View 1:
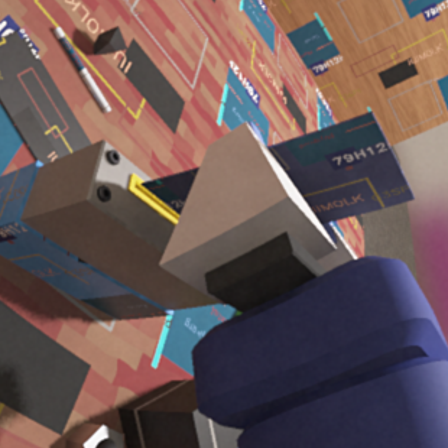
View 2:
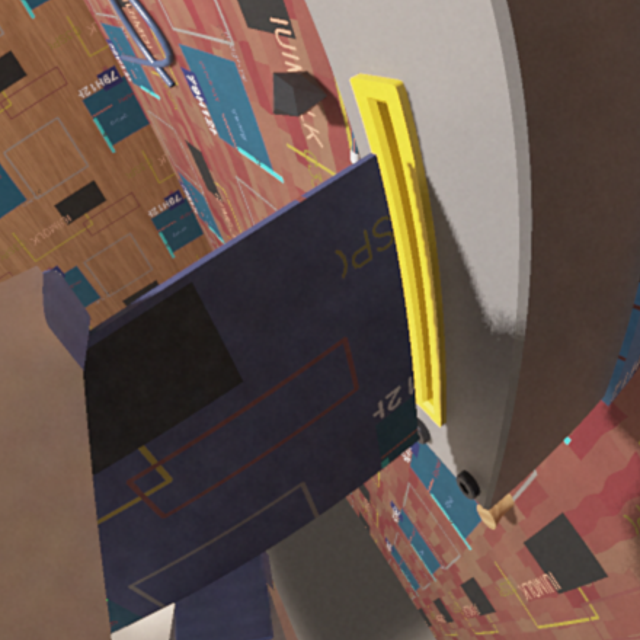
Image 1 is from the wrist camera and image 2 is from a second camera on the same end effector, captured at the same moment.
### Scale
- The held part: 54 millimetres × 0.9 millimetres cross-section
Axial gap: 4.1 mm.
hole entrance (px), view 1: (179,218)
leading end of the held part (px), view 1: (182,217)
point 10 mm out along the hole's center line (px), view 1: (199,212)
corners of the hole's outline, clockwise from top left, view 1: (137,182), (215,243), (214,247), (136,187)
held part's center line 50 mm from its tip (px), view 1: (298,190)
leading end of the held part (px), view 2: (409,333)
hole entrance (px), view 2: (417,293)
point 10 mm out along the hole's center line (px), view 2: (363,332)
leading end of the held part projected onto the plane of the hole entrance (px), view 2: (430,317)
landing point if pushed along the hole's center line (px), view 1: (174,219)
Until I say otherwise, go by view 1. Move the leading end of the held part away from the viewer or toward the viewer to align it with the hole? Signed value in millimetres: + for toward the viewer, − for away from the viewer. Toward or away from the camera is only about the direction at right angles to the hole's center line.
-3.9
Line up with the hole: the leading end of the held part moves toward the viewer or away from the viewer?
away
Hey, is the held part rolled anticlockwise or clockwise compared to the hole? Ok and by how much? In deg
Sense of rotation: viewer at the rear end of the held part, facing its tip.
anticlockwise, 1 degree
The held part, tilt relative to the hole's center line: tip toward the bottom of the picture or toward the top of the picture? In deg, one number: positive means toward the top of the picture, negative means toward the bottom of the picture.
+4
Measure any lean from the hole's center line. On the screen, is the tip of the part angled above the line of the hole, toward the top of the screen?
Yes
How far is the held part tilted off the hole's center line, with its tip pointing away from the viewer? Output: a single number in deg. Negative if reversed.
+1
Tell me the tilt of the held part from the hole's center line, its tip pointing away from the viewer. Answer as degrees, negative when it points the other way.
+1
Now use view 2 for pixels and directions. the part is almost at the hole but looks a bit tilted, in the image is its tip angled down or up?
its tip is angled up.
